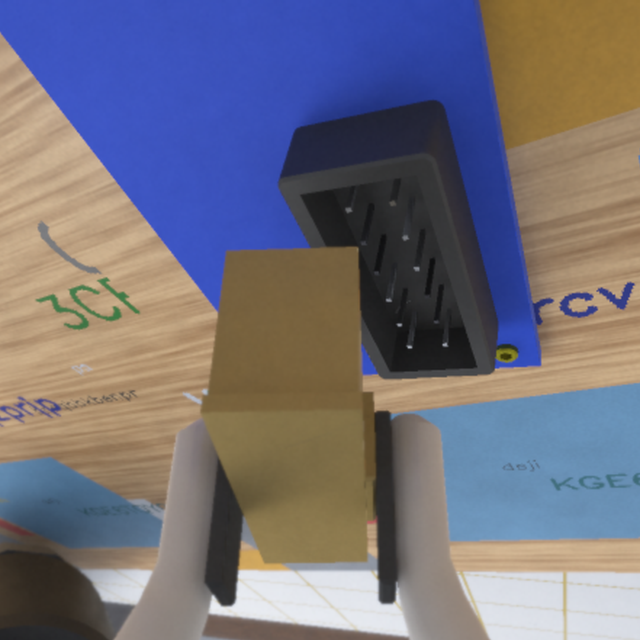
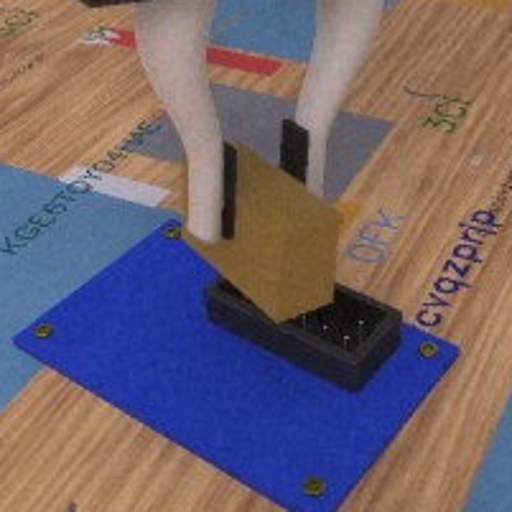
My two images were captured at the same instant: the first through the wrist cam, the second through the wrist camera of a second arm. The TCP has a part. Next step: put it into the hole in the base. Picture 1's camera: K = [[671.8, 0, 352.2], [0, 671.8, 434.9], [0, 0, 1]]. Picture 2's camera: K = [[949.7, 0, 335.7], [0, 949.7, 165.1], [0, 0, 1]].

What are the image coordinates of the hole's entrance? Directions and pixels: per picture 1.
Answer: (400, 293)
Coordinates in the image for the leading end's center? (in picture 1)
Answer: (308, 355)
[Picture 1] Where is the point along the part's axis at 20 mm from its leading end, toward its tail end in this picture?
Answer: (302, 489)
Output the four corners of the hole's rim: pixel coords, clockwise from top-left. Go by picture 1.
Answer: (299, 194), (416, 175), (477, 368), (390, 372)
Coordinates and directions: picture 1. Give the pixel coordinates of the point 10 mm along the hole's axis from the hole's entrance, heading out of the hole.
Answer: (391, 349)
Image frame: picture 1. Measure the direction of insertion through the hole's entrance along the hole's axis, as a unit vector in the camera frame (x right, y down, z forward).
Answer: [0.17, -0.87, 0.46]
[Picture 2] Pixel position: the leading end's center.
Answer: (253, 270)
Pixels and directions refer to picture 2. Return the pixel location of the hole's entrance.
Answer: (300, 300)
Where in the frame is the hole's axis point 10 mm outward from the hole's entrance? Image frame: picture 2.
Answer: (298, 267)
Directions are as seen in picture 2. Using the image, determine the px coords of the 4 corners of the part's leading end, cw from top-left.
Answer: (181, 239), (234, 224), (332, 303), (276, 324)
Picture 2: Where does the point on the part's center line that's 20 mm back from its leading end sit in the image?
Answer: (257, 191)
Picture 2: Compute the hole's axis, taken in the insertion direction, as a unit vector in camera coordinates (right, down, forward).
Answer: [0.03, 0.82, 0.57]
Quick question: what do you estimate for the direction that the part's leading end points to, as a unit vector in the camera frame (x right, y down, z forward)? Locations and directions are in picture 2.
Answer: [-0.08, 0.89, 0.44]
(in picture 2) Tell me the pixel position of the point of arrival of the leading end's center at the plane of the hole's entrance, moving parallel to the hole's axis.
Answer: (258, 315)
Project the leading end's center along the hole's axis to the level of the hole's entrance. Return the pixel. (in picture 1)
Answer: (327, 276)
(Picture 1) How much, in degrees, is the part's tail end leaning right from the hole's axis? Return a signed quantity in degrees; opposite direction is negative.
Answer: 9
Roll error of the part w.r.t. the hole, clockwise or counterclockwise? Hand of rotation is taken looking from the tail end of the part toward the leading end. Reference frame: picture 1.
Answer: clockwise
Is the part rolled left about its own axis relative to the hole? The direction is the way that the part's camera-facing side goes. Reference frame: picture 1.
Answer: no
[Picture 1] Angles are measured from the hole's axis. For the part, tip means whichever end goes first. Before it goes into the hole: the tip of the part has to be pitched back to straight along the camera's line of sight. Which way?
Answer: Toward the lens
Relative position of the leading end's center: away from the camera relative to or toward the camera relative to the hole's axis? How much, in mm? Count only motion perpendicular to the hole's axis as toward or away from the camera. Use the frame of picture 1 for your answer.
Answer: toward, 0.2 mm
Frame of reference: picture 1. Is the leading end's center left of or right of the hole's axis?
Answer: left
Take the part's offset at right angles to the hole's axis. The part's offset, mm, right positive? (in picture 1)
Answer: -10.9 mm
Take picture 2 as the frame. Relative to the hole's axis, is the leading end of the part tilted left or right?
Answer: left
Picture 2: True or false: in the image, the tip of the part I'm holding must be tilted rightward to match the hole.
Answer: True
